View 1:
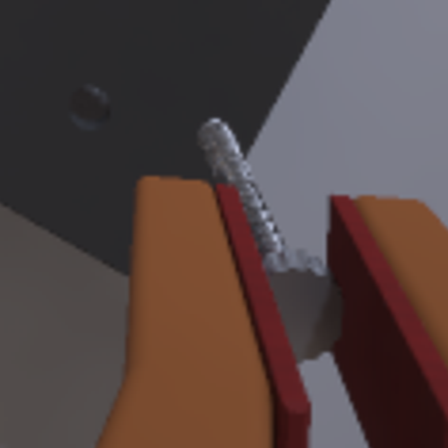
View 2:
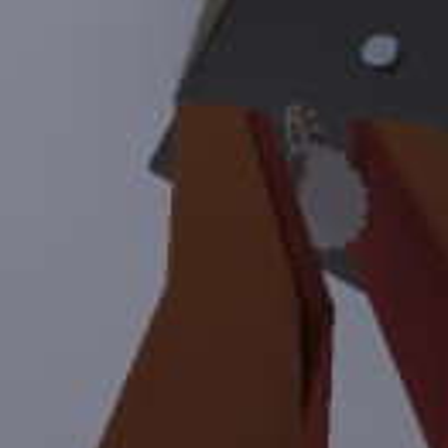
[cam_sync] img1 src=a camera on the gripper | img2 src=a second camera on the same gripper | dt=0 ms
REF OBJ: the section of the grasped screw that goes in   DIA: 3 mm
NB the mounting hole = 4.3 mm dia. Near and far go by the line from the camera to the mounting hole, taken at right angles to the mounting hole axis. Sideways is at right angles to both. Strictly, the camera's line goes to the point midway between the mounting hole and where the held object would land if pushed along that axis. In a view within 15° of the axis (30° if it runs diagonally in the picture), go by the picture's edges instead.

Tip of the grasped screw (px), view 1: x=214, y=134
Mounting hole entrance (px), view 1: x=89, y=108
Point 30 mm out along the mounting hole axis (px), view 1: x=95, y=248
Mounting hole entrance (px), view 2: x=382, y=54
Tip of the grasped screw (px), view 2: x=300, y=117
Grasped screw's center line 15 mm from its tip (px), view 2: x=311, y=163
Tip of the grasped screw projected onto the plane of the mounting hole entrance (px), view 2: x=281, y=71
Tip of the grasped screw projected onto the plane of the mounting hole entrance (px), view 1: x=199, y=89

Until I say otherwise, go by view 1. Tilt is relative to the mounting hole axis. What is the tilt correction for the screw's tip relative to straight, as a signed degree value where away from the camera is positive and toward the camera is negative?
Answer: +9°

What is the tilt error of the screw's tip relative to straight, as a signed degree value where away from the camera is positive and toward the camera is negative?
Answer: -9°

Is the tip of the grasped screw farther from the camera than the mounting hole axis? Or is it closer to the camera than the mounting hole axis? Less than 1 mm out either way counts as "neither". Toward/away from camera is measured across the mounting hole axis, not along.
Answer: neither
